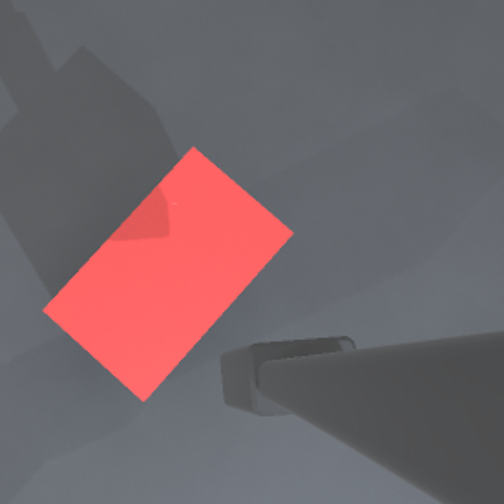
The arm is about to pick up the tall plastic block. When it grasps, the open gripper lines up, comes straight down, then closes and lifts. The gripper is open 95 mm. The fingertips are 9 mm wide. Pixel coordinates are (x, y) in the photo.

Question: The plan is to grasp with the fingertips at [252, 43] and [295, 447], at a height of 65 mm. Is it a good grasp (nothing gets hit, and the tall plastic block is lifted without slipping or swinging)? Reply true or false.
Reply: false
